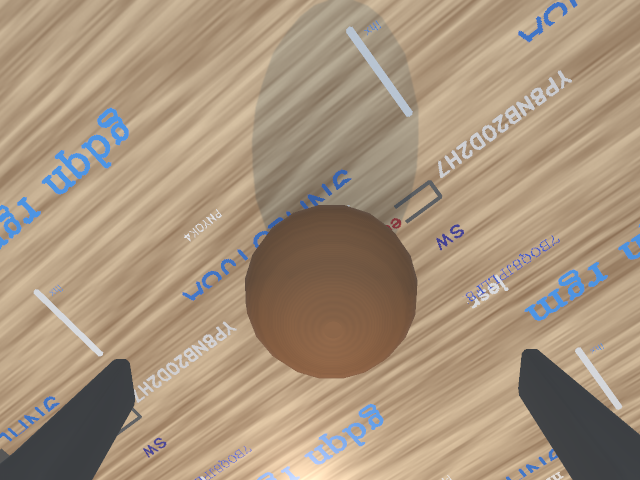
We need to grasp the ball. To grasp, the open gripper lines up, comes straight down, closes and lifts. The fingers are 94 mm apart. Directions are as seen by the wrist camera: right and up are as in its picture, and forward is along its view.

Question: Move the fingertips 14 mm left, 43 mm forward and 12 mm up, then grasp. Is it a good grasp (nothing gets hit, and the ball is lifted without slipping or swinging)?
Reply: Yes

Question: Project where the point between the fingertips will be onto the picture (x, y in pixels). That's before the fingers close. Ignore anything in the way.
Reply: (282, 304)

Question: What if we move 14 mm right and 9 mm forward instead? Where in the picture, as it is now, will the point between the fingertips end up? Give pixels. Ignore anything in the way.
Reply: (378, 366)

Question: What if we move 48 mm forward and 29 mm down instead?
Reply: (324, 423)
